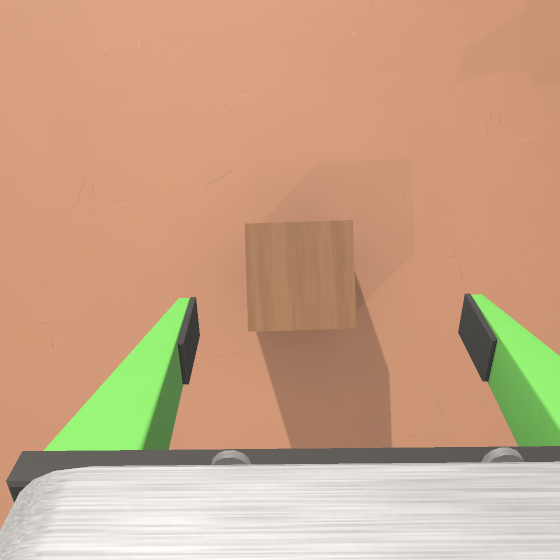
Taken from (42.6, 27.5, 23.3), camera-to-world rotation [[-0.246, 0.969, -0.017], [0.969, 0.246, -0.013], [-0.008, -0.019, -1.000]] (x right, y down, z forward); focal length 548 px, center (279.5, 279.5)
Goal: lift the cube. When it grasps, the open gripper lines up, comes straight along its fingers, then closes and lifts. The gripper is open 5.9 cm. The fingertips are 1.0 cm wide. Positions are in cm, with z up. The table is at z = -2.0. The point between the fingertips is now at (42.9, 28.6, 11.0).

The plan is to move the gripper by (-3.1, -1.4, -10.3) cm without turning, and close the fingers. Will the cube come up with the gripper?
Yes.

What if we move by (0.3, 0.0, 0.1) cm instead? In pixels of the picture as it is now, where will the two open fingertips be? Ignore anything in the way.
(194, 329) and (459, 326)

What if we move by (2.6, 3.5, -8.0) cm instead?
(307, 399) and (467, 397)

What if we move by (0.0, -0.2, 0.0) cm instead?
(190, 314) and (453, 311)
